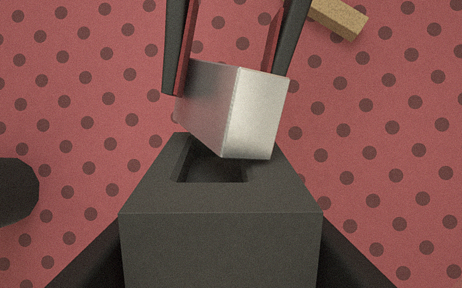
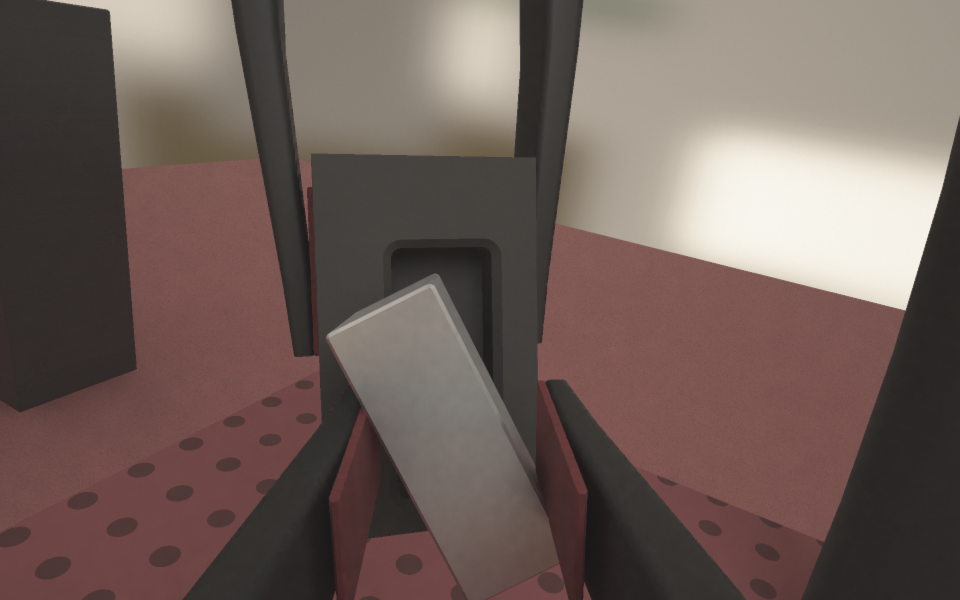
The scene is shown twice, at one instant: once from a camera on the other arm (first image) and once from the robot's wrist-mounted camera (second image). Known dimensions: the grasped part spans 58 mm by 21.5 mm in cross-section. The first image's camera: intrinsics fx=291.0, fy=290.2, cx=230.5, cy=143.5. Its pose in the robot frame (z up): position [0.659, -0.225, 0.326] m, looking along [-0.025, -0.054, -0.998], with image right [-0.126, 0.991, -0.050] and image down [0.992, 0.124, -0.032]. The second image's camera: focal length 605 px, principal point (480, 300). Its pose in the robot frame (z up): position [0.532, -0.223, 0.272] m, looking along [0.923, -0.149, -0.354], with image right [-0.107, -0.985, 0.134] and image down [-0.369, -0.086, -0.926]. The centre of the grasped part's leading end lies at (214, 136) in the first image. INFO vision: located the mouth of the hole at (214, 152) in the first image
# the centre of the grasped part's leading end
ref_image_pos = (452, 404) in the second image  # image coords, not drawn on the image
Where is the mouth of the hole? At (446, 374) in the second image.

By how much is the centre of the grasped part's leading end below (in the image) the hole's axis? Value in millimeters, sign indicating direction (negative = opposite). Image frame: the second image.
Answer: 5.8

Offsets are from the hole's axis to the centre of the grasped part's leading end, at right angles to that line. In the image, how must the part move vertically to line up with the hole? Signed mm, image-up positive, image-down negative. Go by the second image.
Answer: +5.8 mm

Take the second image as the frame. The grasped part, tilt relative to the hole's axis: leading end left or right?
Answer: Right

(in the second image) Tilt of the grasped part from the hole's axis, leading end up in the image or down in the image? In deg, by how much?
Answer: Up, 1°

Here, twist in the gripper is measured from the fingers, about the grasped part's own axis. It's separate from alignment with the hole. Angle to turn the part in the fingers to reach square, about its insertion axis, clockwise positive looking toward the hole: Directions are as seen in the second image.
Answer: +26°

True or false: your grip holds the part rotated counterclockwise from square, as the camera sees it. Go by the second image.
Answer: True

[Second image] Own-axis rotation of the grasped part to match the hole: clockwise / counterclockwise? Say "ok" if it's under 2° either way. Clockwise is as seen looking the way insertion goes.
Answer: Clockwise

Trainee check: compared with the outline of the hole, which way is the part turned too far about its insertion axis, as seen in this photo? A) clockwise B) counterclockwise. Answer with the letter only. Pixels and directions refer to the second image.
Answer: B
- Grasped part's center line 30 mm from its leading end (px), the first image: (227, 67)
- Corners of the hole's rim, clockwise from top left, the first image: (192, 135), (239, 135), (249, 180), (174, 180)
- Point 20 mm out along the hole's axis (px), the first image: (214, 105)
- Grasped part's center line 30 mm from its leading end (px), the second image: (451, 449)
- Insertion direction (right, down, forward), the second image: [-0.24, -0.08, 0.97]
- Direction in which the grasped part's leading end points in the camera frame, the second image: [-0.04, -0.10, 0.99]
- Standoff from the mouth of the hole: 5.4 mm
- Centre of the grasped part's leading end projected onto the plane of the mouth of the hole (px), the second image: (448, 398)
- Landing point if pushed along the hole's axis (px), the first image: (214, 148)

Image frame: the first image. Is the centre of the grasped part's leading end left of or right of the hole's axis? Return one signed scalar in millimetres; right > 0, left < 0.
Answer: -0.2
